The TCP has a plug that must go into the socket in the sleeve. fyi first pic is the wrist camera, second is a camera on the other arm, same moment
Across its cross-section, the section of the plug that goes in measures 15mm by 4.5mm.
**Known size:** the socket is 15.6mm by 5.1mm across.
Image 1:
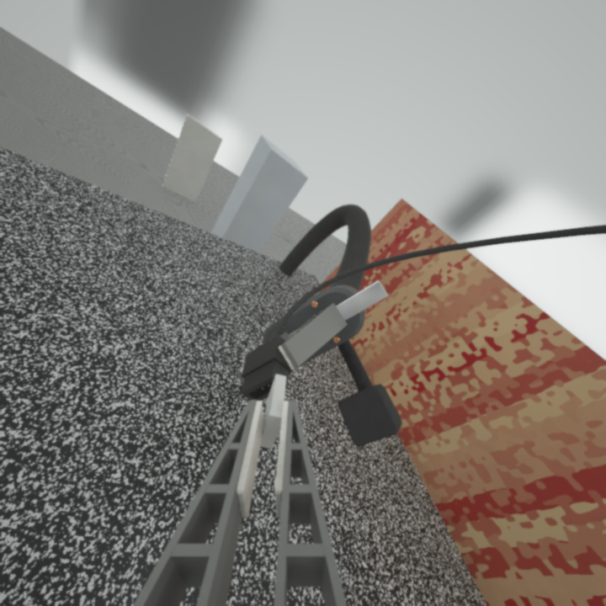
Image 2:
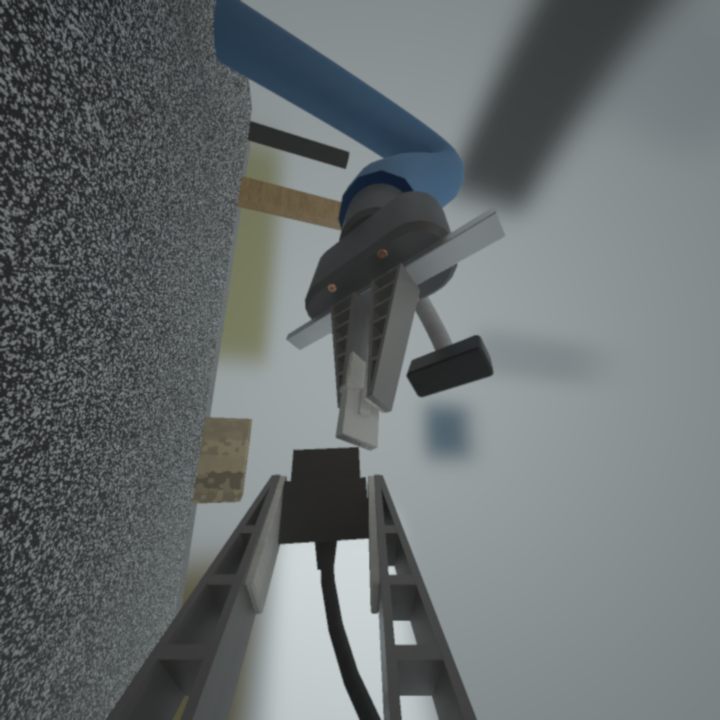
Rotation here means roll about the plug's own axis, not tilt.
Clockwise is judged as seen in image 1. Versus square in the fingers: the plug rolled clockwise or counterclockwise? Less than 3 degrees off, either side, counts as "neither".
Clockwise
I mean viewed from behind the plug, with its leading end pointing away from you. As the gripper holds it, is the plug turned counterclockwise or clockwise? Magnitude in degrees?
Clockwise, 17 degrees
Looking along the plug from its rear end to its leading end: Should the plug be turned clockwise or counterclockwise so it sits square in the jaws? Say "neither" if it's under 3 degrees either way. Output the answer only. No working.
Counterclockwise
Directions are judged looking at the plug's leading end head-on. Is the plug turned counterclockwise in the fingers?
Yes
